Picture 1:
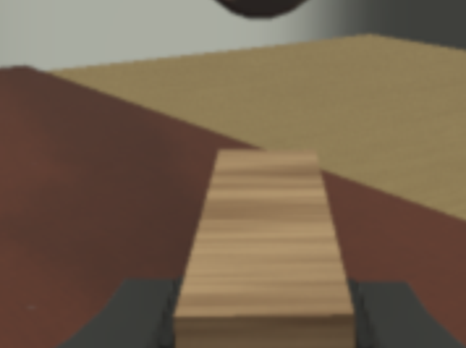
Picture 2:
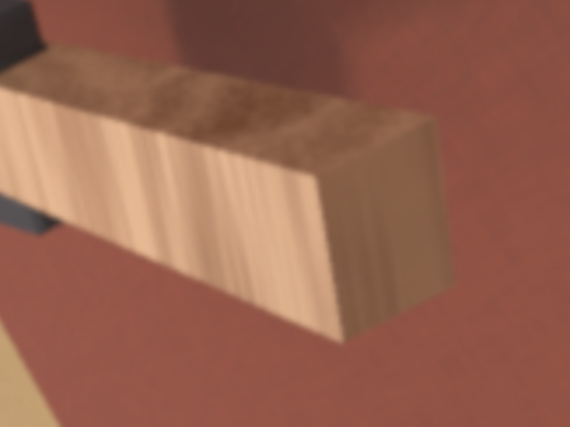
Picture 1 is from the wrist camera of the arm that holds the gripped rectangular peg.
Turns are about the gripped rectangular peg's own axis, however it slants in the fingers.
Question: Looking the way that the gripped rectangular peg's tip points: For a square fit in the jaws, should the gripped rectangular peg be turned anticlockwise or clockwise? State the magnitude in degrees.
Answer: 2° clockwise
